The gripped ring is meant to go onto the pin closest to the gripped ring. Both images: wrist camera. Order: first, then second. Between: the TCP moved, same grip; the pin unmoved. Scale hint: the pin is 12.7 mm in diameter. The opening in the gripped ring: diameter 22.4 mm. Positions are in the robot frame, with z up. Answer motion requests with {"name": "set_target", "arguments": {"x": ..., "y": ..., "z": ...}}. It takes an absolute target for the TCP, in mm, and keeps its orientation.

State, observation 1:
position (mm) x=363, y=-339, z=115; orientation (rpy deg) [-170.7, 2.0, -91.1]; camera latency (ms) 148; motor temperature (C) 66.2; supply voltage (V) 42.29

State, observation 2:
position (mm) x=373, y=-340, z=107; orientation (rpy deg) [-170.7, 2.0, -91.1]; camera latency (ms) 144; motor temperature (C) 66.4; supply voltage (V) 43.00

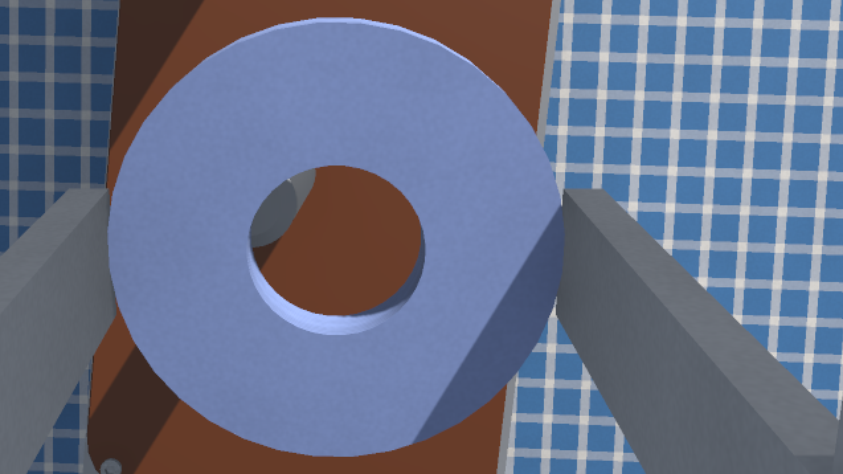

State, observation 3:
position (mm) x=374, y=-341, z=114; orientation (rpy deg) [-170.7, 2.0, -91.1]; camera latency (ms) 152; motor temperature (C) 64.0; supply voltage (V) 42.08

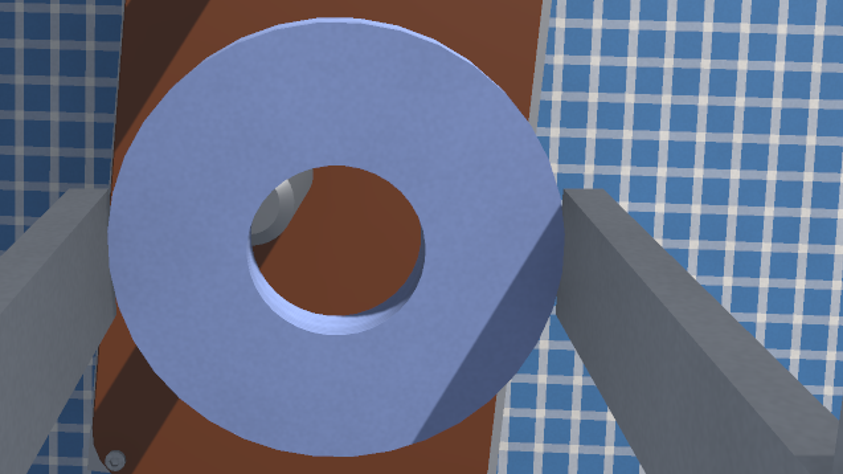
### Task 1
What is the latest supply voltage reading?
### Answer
42.08 V

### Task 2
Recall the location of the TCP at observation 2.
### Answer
x=373, y=-340, z=107
